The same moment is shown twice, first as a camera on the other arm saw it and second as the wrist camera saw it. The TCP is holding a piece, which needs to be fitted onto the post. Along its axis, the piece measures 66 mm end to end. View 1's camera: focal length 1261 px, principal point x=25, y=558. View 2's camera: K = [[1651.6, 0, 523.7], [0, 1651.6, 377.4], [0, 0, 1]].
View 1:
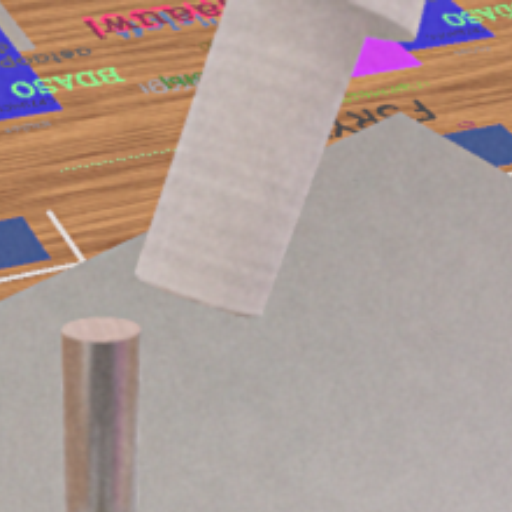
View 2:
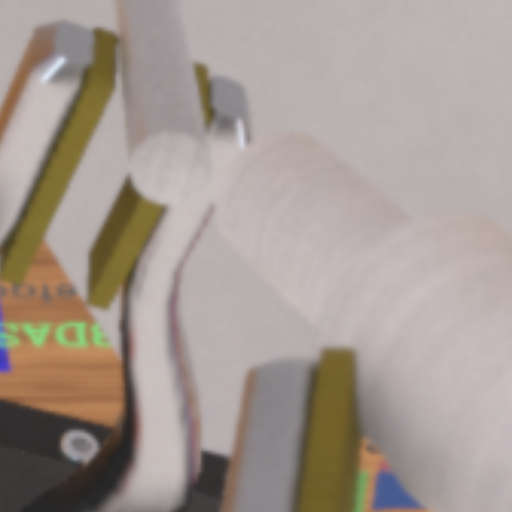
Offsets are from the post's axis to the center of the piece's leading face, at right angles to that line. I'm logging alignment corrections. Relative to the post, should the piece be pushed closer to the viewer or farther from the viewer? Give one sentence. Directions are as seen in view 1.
It should be pushed closer to the viewer.
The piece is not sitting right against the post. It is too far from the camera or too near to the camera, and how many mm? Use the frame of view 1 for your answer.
Too far from the camera, by 2.4 mm.
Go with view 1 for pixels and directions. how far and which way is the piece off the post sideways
7.3 mm right
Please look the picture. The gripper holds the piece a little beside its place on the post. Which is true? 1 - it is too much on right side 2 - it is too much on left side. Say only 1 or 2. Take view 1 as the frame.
1
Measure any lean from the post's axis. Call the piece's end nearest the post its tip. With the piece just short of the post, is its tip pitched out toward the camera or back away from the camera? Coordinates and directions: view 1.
Out toward the camera
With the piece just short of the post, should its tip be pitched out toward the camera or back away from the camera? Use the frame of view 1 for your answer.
Back away from the camera
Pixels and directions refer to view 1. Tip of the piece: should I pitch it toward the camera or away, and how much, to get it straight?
Away, 10°
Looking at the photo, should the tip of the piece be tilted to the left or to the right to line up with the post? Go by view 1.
To the right.
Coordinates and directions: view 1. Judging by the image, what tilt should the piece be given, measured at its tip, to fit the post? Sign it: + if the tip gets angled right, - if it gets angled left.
18°
